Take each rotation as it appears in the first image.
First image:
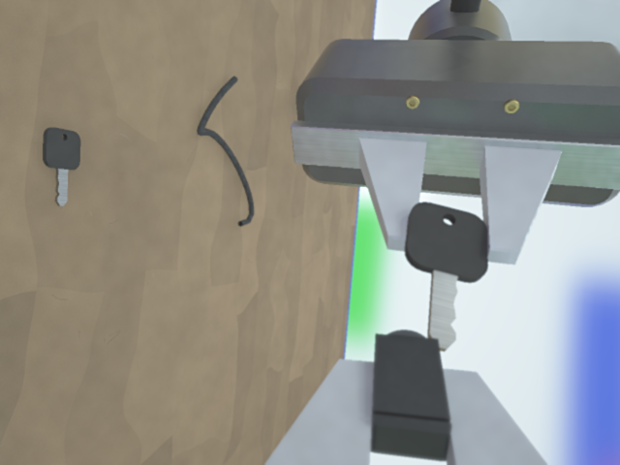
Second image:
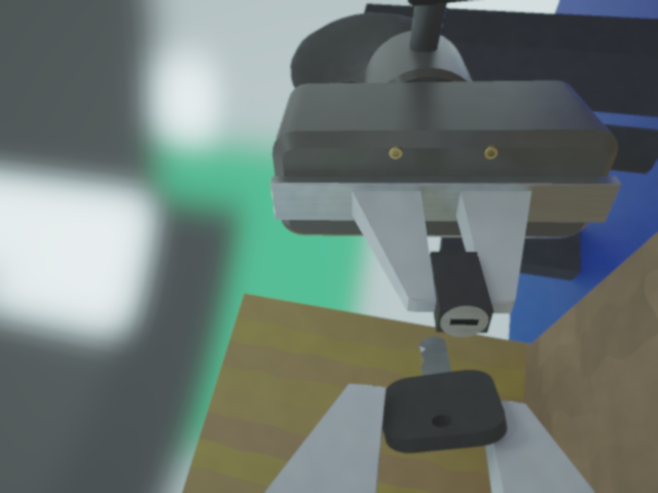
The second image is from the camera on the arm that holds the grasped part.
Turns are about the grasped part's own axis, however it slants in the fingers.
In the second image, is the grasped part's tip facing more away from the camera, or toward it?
away
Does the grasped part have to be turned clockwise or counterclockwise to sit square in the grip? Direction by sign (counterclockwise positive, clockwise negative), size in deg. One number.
15
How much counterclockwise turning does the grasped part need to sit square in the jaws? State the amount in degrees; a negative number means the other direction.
15
